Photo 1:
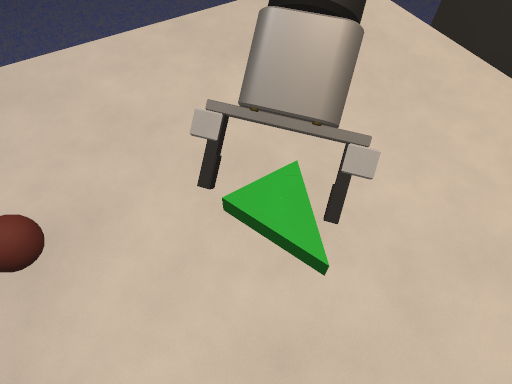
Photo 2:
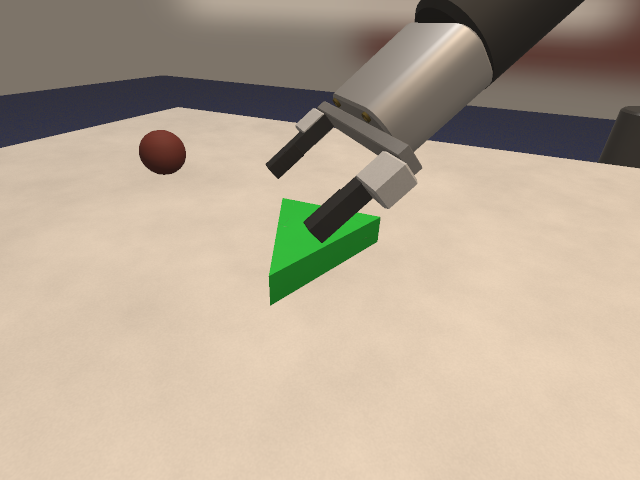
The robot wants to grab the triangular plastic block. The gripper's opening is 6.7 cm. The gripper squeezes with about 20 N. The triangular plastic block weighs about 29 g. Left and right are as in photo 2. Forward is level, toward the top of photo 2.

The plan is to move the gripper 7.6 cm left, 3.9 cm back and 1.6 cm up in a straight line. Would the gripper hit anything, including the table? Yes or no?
No
